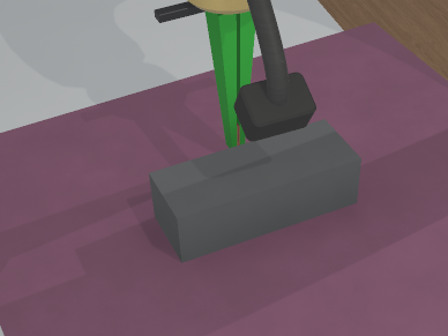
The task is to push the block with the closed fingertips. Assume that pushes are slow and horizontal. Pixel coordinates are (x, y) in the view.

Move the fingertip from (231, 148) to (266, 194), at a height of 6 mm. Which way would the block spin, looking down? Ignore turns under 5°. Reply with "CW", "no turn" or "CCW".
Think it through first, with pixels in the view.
In the view, it goes mostly down.
The center of mass is at (255, 188). Projected to the push's height, it's at (256, 203).
The push's line passes right of the center of mass.
Pushing down, right of the center of mass, turns it clockwise.
Answer: CW
